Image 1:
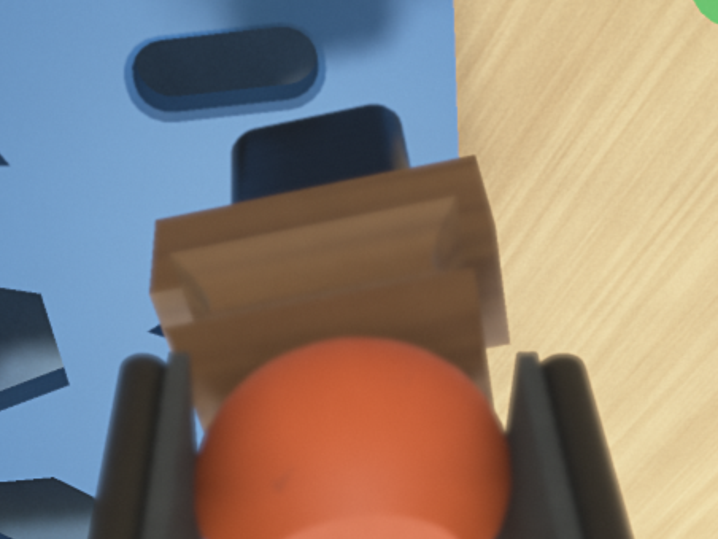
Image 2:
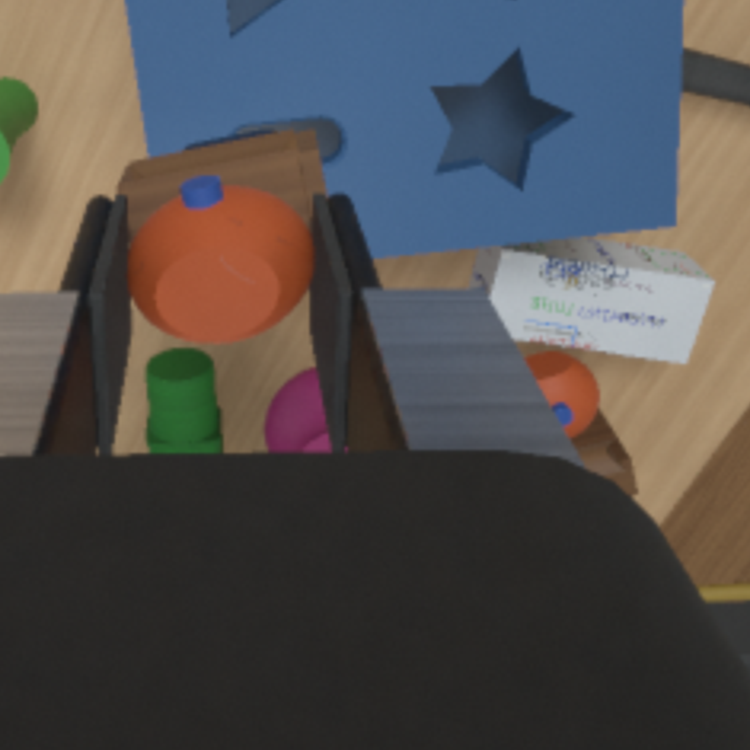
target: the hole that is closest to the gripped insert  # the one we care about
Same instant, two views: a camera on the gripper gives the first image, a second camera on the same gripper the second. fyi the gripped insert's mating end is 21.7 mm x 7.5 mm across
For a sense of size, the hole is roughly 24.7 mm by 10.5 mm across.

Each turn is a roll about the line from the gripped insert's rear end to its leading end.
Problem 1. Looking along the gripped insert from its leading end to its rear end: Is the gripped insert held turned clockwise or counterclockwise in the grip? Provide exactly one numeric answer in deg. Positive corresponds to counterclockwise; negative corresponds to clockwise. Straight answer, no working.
-12
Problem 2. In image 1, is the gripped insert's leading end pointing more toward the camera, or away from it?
away
